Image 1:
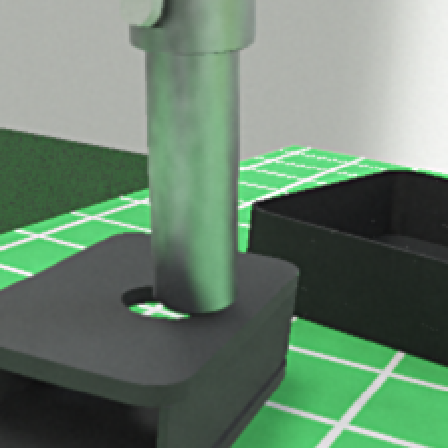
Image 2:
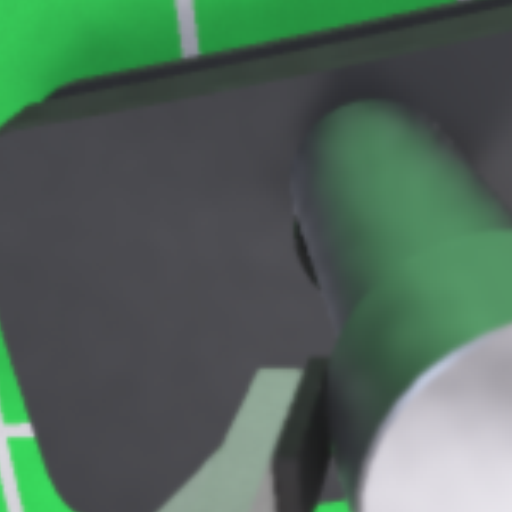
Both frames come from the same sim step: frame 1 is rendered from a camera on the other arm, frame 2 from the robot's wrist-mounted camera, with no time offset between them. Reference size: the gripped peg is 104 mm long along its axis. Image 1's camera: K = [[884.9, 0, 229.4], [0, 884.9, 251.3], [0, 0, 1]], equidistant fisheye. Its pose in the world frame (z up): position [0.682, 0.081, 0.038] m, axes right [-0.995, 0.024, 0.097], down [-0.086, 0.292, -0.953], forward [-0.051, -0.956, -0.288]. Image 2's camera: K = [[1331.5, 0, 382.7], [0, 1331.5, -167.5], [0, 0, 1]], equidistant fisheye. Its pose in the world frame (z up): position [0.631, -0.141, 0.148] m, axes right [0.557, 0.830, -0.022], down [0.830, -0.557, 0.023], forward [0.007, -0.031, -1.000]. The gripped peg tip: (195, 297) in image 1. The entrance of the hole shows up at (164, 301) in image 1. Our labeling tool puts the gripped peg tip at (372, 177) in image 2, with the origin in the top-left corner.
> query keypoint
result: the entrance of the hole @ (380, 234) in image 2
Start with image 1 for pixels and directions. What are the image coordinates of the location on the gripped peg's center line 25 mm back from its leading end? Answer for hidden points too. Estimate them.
(194, 224)

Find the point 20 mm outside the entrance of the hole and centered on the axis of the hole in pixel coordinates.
(169, 241)

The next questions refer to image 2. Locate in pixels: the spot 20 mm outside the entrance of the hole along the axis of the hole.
(377, 276)

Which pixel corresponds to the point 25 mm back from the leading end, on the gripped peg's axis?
(399, 225)

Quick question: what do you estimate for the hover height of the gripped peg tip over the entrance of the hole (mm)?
3.9

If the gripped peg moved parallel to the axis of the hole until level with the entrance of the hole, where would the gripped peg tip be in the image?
(373, 171)

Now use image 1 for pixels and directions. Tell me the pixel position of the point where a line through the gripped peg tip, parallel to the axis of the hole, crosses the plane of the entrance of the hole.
(194, 309)

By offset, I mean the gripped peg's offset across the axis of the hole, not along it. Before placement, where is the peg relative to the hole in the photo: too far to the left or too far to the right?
It's too far to the right.

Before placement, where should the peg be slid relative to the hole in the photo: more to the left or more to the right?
It should be slid more to the left.

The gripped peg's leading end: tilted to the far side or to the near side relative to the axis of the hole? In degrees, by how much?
9 degrees to the far side

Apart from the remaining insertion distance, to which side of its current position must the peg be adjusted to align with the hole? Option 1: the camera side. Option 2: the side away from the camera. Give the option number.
2
